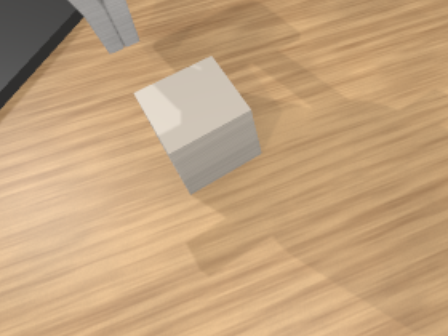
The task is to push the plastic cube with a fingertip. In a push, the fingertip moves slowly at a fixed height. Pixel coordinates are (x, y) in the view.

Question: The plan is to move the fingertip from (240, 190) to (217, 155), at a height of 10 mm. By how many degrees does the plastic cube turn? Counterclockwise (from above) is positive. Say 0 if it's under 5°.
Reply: 0
